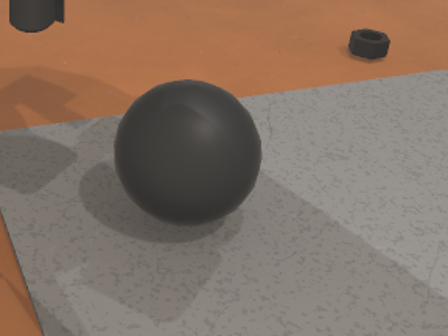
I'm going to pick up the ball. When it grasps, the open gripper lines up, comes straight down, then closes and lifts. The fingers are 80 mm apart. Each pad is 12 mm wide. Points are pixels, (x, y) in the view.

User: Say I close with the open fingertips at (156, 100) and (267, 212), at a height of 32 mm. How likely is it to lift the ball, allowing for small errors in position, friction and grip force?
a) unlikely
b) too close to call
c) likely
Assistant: c
